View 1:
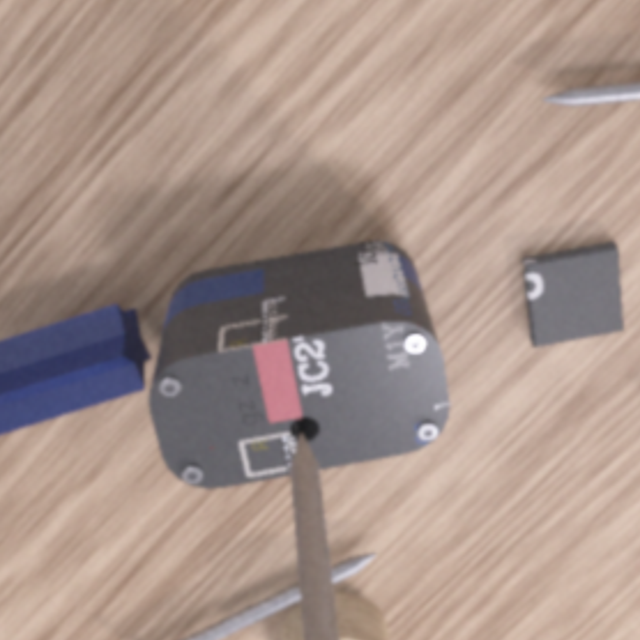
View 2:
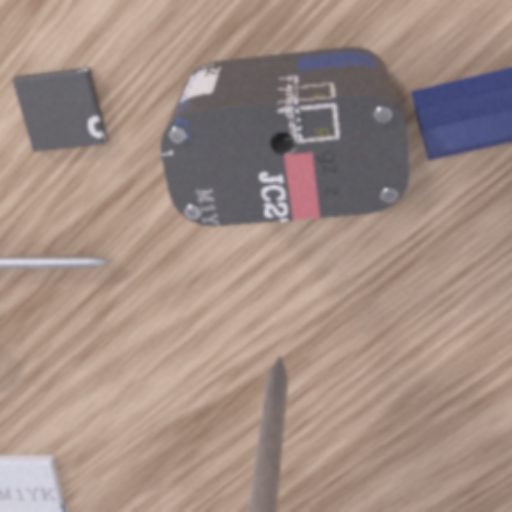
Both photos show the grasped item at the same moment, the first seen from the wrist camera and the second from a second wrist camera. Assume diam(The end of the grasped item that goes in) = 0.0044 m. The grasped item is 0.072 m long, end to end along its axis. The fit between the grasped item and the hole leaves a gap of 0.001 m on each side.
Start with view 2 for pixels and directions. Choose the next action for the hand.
Tilt the grasped item's back end 3° right and 6° away from the camera, pivoting on its tip. Move the grasped item 1.7 mm left and 29.8 mm towards the camera. Then guide it straight in.
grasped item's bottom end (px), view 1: [301, 435]
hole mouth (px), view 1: [304, 429]
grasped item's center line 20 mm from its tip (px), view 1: [311, 542]
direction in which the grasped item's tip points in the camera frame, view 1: [-0.14, -0.43, 0.89]
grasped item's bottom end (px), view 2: [279, 357]
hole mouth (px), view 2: [282, 143]
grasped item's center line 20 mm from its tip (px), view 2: [272, 427]
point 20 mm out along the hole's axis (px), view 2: [280, 183]
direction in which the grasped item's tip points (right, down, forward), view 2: [0.12, -0.26, 0.96]
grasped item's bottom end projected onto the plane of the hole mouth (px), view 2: [284, 246]
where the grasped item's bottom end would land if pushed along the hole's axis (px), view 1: [296, 304]

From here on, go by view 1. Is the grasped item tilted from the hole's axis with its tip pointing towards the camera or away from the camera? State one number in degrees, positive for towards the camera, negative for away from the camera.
6

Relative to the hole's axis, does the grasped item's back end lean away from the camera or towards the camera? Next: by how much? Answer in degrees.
6° away
